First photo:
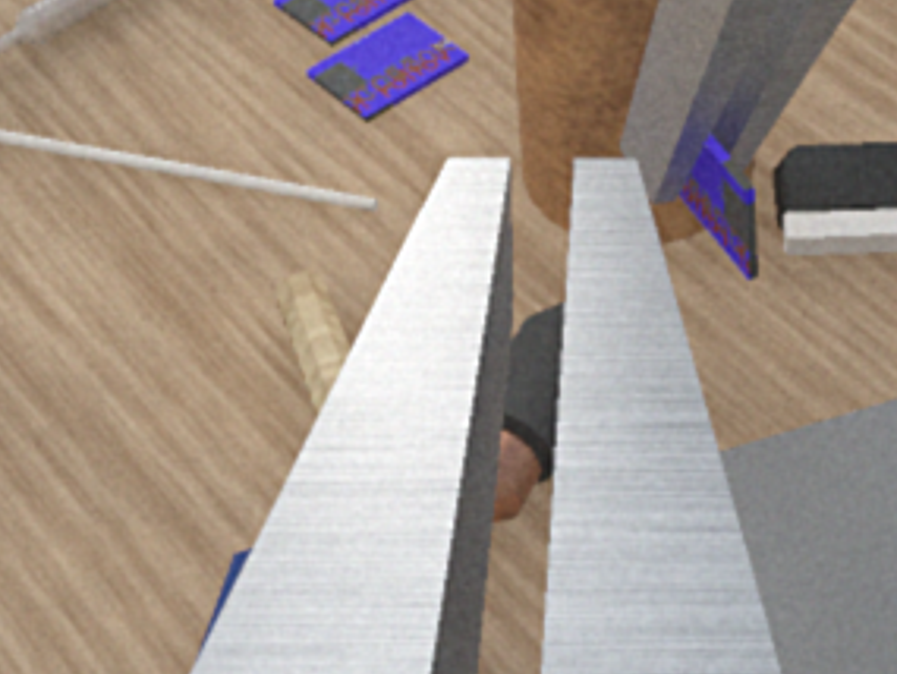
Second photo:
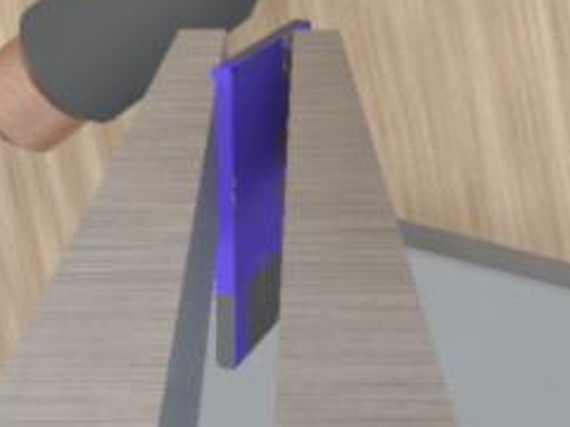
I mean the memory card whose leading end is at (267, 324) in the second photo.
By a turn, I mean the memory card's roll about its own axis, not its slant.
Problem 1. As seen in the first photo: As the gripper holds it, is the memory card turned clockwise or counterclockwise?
Counterclockwise
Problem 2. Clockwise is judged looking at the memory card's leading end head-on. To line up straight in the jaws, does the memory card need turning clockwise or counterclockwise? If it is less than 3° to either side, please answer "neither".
Clockwise
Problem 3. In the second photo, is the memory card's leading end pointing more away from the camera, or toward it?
Away
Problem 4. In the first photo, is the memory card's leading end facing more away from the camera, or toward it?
Toward
